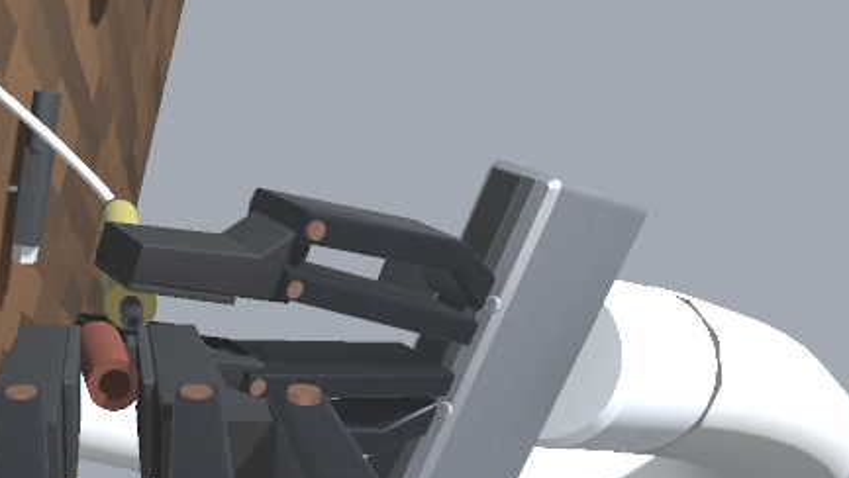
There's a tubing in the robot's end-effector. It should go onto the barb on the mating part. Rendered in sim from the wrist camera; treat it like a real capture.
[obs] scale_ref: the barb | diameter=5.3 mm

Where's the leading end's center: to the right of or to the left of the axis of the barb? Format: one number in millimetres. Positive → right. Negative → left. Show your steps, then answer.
Leading end at (97, 343), barb at (132, 322)
Gap along the axis ≈ 23.1 mm
Pushed straight on, it lands at (96, 310)
Its miss has a component of 35.1 px left
Scale that way ≈ 4.52 px/mm
Offset = 35.1 / 4.52 = 7.8 mm
=> -7.8

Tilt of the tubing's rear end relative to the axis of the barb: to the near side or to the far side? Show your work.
If it were straight, the tubing would be seen about 19° from end-on
It's seen about 17° from end-on
Its rear end leans 19 - 17 = 2° to the near side, so its leading end points to the far side
=> near side

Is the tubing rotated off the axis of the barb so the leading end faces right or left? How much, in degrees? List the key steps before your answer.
Leading end at (97, 343)
20 mm back along its center line: (110, 374)
If it were straight, that would be at (97, 379)
The difference has a component of 12.9 px right
At about 5.61 px/mm, that's 12.9 / 5.61 = 2.3 mm
Its rear end leans asin(2.3 / 20) = 7° that way, so its leading end points left
=> left, 7°

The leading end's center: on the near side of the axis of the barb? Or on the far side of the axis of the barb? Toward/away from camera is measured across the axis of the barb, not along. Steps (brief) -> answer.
Leading end at (97, 343), barb at (132, 322)
Gap along the axis ≈ 23.1 mm
Pushed straight on, it lands at (96, 310)
Its miss has a component of 15.0 px to the near side
Scale that way ≈ 4.31 px/mm
Offset = 15.0 / 4.31 = 3.5 mm
=> near side

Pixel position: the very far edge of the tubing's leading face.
(99, 366)

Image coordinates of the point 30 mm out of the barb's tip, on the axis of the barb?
(138, 369)
